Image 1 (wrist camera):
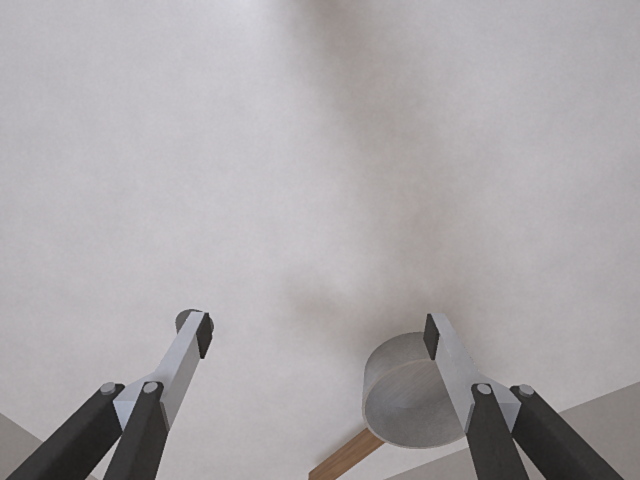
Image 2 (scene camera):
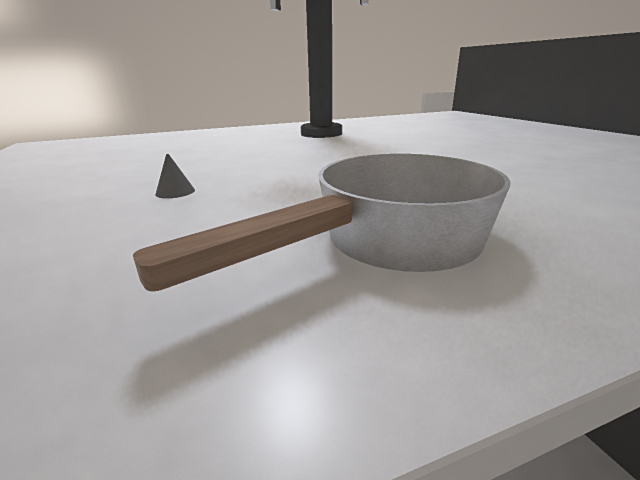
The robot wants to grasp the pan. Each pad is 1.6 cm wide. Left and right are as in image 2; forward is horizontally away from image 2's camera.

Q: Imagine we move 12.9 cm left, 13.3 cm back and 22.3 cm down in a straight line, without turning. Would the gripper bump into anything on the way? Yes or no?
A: Yes
